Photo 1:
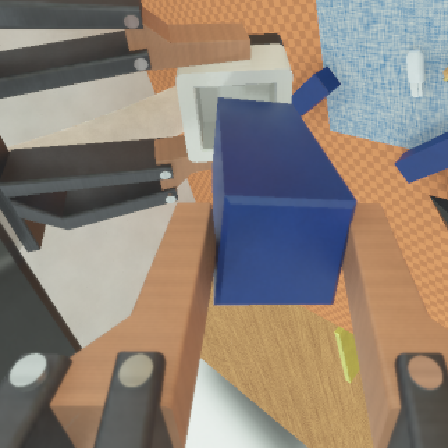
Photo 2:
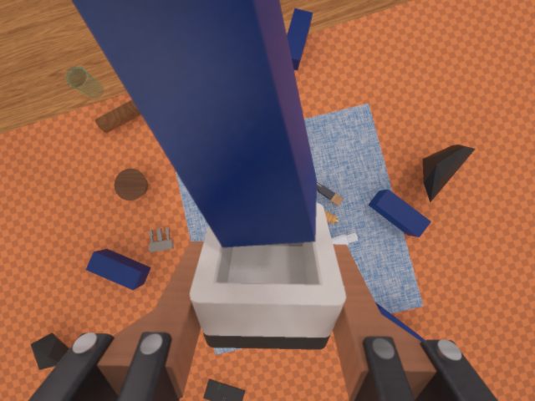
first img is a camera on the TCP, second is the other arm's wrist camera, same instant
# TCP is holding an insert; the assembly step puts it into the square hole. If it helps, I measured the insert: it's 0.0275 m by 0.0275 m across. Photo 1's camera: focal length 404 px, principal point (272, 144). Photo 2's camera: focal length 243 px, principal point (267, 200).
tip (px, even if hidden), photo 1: (251, 134)
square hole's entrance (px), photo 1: (237, 119)
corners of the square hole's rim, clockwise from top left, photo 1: (195, 88), (275, 84), (274, 145), (203, 150)
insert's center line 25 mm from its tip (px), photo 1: (258, 161)
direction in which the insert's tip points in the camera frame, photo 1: [-0.14, -0.37, 0.92]
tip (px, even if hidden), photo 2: (274, 214)
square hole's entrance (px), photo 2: (268, 242)
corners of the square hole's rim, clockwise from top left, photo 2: (229, 211), (307, 213), (320, 283), (215, 281)
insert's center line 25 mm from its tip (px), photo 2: (248, 145)
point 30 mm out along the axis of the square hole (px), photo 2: (270, 162)
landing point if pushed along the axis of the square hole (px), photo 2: (273, 231)
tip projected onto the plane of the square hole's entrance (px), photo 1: (249, 121)
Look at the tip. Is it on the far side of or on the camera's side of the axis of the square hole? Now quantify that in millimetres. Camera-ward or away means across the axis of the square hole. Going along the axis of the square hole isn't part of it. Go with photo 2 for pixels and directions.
far side, 4.8 mm
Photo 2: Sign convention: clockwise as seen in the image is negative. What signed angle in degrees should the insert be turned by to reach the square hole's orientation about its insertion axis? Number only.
9
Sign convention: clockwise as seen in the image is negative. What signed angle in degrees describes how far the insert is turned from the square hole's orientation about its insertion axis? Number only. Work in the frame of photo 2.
-9
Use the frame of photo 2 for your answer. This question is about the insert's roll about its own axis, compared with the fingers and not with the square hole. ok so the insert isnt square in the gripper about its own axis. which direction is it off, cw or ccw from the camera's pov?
cw
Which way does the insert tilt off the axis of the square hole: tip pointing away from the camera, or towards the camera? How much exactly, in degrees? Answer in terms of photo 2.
towards, 1 deg
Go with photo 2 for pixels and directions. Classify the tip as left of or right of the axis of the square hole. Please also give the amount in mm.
right, 1.6 mm
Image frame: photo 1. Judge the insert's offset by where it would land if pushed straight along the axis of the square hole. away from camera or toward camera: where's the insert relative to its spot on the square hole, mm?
away from camera, 2.0 mm
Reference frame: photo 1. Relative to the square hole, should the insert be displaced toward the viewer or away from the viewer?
Toward the viewer
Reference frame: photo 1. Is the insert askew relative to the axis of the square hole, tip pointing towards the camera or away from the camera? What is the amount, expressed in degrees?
away, 17 deg
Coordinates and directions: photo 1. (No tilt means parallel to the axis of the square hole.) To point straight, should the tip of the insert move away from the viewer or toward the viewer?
toward
